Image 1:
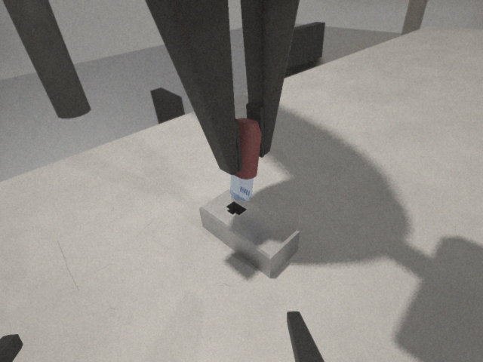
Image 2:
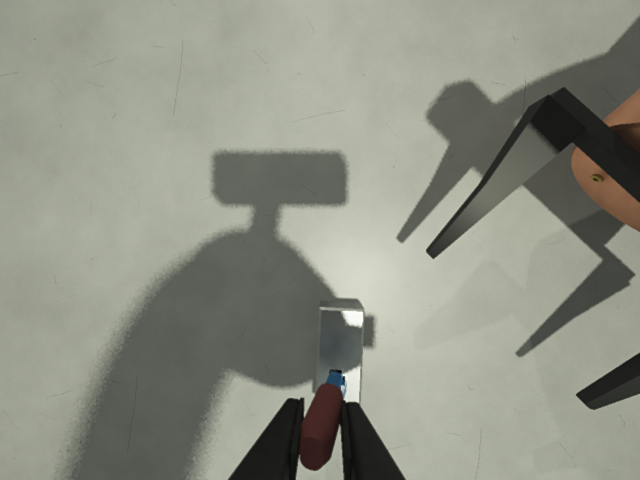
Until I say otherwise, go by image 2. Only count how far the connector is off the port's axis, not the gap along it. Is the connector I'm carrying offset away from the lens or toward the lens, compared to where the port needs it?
It's offset toward the lens.

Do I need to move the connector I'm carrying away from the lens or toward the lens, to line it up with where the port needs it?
I need to move it away from the lens.

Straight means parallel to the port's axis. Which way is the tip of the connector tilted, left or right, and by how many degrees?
Right, 13 degrees

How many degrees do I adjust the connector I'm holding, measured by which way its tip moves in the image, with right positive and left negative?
-13°

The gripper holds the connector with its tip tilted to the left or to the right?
The tip is tilted to the right.
